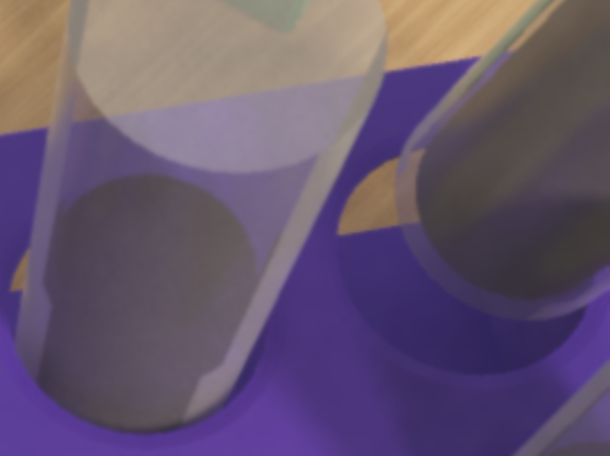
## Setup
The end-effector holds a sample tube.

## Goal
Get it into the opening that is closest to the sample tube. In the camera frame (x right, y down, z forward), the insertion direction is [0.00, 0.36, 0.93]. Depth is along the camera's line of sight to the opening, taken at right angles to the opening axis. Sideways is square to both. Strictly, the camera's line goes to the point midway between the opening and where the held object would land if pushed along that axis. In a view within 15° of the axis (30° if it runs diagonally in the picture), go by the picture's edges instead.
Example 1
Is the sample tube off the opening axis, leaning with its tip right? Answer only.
no

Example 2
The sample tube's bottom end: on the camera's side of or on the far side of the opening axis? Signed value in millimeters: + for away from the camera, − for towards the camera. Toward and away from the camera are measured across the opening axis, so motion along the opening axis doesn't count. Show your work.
Tip at (509, 207), opening at (467, 253)
Gap along the axis ≈ 11.3 mm
Pushed straight in, it lands at (478, 250)
Its miss has a component of 8.0 px away from the camera
Scale that way ≈ 7.58 px/mm
Offset = 8.0 / 7.58 = 1.1 mm
=> 1.1

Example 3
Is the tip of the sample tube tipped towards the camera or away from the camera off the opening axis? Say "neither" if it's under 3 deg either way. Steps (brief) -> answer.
Tip at (509, 207)
20 mm back along its center line: (593, 134)
If it were straight, that would be at (573, 117)
The difference has a component of 3.6 px towards the camera
At about 8.56 px/mm, that's 3.6 / 8.56 = 0.4 mm
Its upper end leans asin(0.4 / 20) = 1° that way, so its tip points away from the camera
=> neither

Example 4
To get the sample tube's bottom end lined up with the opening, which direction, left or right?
left
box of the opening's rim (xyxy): [339, 140, 596, 372]
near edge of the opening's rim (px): (400, 347)
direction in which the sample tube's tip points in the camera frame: [-0.09, 0.27, 0.96]
